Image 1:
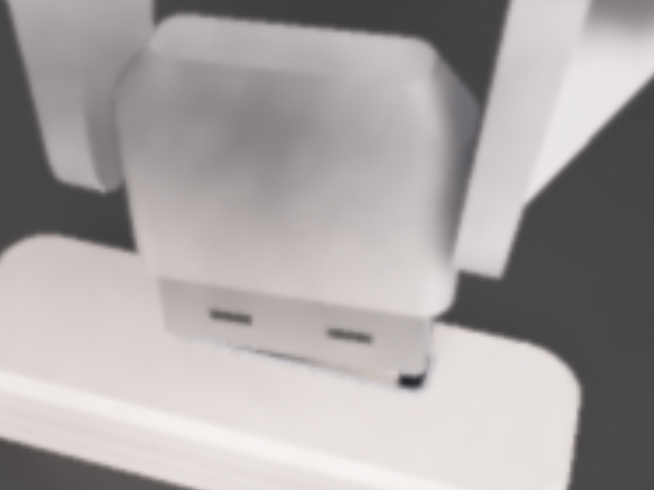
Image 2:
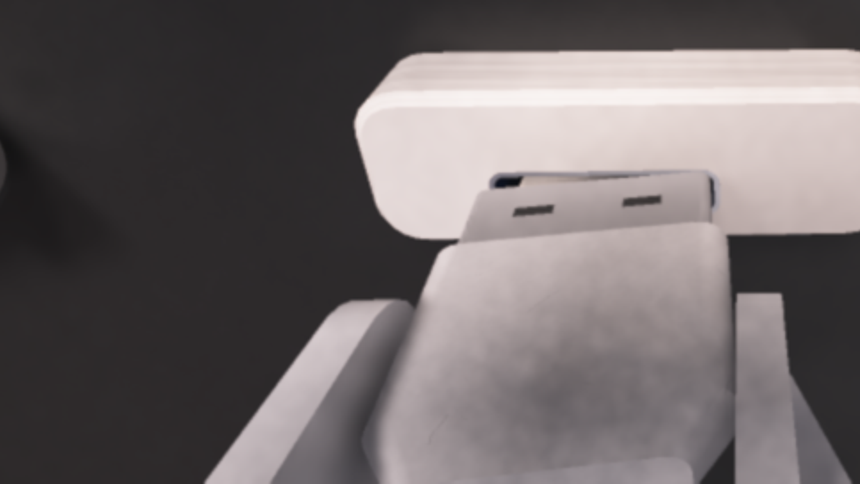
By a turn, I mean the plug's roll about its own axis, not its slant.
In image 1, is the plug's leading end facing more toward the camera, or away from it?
Away

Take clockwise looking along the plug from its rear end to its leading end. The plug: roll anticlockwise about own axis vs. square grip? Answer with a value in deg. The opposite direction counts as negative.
2

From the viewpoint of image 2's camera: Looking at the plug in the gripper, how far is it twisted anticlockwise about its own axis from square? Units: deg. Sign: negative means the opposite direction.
2

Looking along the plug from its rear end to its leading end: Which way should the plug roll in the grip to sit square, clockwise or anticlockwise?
Clockwise

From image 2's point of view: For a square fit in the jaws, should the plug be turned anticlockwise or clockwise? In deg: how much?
Clockwise, 2°
